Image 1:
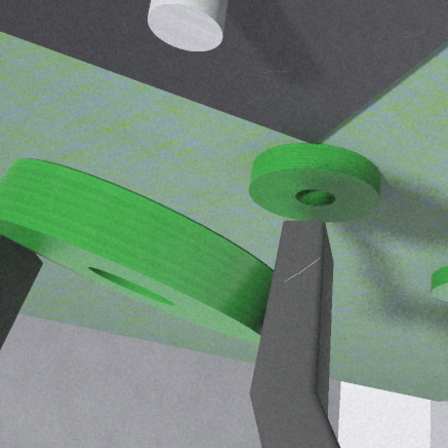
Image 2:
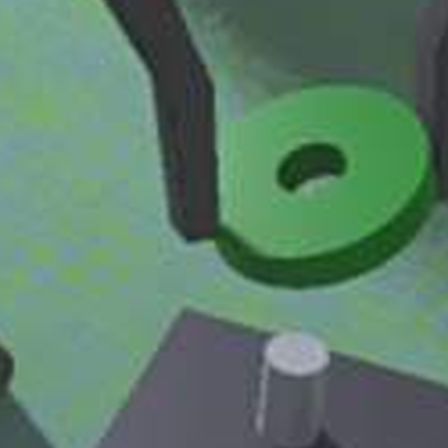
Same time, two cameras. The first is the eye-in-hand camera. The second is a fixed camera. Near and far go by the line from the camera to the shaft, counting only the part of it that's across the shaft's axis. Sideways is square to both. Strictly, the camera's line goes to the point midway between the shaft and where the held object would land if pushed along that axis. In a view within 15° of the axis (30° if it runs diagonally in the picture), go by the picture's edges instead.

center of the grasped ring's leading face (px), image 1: (161, 235)
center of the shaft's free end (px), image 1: (185, 28)
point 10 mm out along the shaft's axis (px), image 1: (177, 77)
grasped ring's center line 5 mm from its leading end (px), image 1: (144, 264)
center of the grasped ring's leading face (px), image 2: (322, 202)
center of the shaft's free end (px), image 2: (297, 353)
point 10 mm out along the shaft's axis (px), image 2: (301, 313)
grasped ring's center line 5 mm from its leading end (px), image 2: (316, 183)
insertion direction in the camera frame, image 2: [-0.08, 0.73, 0.68]
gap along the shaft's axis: 37.6 mm
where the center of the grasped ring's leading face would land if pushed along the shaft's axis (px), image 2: (304, 357)
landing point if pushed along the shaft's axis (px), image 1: (194, 34)
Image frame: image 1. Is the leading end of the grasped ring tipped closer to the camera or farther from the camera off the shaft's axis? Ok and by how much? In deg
9 degrees closer
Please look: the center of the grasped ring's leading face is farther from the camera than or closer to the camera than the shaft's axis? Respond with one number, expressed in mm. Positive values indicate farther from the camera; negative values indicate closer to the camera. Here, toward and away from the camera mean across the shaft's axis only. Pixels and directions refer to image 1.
1.0
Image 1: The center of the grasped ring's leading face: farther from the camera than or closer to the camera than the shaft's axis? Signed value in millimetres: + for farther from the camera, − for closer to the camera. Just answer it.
1.0
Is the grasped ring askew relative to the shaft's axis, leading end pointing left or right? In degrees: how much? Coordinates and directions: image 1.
18 degrees right
